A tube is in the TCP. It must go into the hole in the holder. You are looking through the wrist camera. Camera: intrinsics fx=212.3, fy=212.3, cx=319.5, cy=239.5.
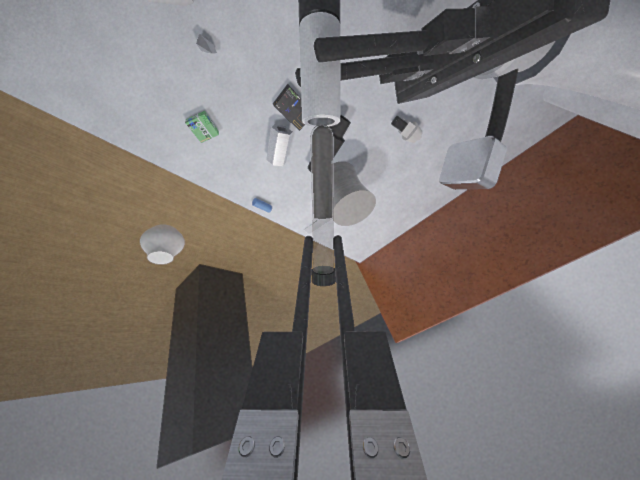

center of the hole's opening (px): (321, 121)
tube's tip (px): (321, 124)
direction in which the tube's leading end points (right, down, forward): [-0.02, -0.97, -0.23]
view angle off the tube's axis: 75°
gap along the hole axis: 1.5 mm
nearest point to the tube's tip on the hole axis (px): (321, 124)
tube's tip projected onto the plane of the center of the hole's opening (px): (321, 122)
